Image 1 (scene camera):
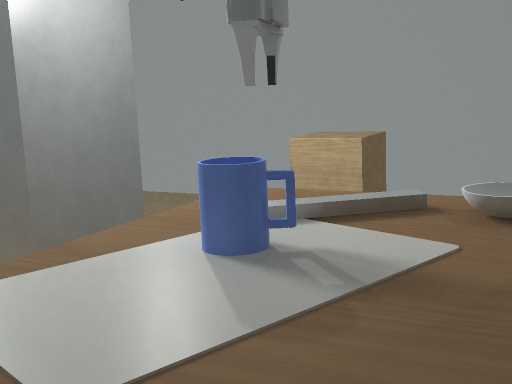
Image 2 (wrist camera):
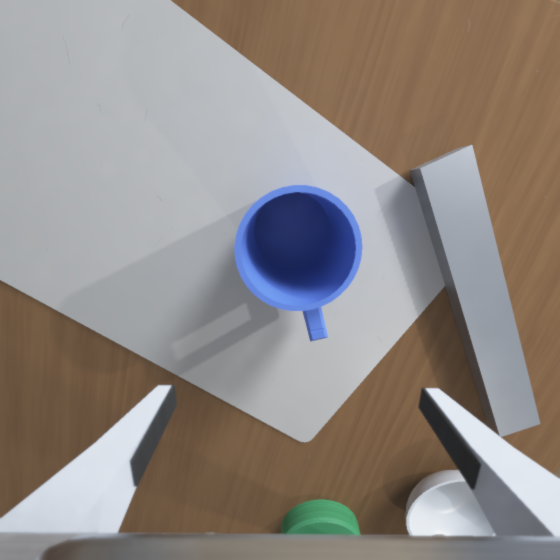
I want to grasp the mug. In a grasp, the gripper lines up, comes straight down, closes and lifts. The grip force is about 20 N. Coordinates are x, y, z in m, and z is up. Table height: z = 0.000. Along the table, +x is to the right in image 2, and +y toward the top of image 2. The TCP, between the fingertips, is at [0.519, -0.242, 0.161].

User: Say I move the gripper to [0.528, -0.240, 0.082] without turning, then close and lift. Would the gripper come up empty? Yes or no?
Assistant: Yes

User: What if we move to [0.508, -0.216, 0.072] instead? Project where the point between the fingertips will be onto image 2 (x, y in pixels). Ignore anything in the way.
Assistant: [271, 261]

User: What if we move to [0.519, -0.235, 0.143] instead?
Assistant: [295, 352]

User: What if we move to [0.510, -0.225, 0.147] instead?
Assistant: [273, 333]

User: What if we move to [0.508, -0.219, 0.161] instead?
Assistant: [267, 335]
